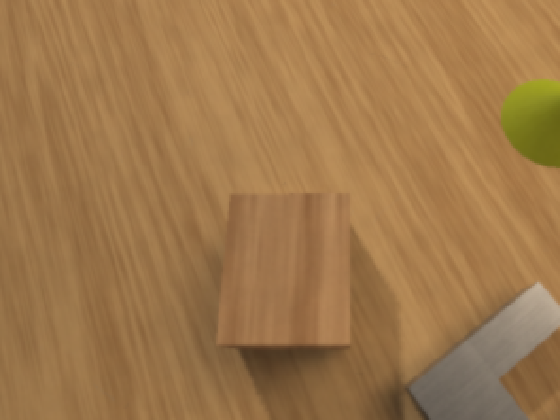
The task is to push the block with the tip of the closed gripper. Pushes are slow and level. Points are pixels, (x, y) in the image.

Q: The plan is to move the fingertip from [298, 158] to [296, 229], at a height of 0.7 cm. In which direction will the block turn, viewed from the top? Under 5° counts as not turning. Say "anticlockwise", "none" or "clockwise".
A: none
